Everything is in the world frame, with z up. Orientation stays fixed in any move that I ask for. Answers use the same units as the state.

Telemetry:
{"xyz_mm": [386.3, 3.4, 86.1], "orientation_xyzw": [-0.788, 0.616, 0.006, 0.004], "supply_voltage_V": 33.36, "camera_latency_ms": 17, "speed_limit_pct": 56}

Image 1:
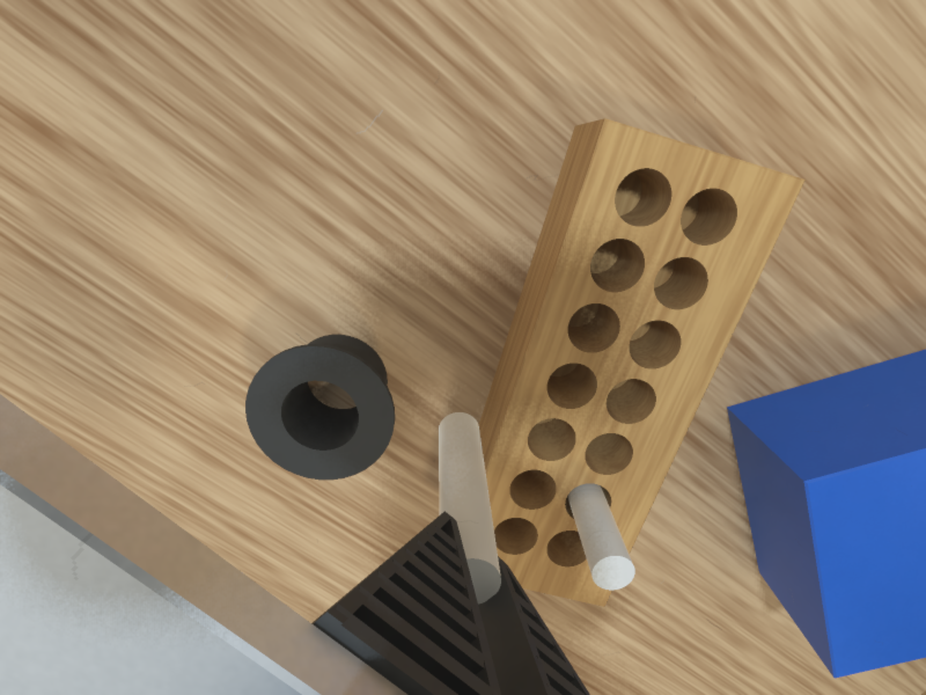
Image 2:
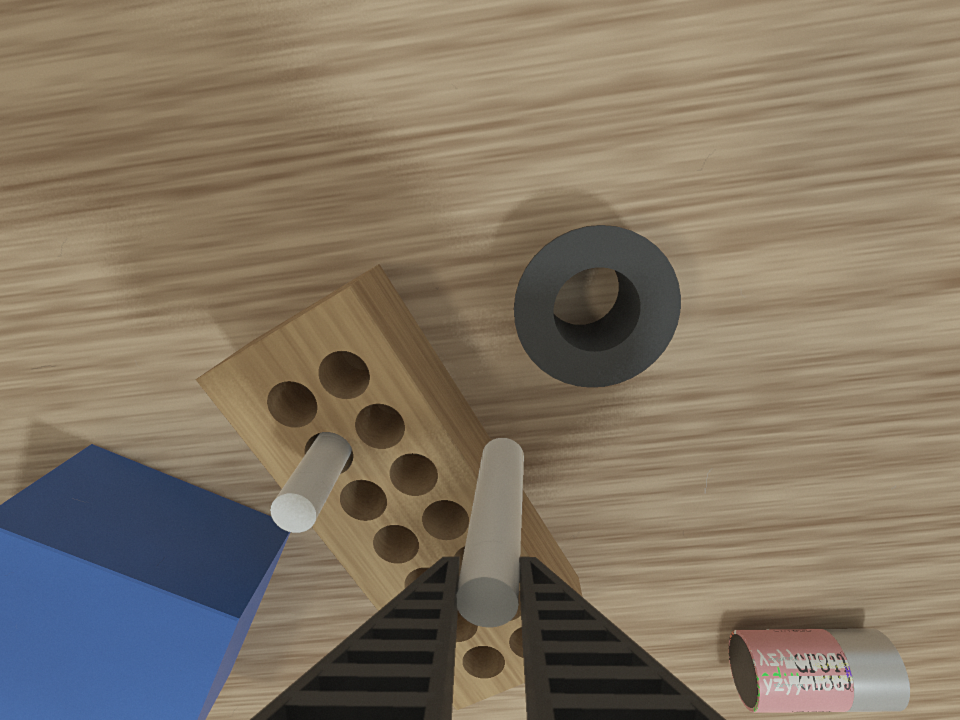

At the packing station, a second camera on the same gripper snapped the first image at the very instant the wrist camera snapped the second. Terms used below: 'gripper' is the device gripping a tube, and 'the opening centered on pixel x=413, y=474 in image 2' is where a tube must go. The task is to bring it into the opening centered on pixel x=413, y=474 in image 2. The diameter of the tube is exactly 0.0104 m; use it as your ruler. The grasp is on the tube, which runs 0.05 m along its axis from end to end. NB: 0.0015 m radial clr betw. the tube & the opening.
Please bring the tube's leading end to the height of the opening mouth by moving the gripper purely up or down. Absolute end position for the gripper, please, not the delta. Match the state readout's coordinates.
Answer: [386.3, 3.4, 76.1]

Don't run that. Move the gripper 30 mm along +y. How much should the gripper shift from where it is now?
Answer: [0.0, 30.0, 0.0]
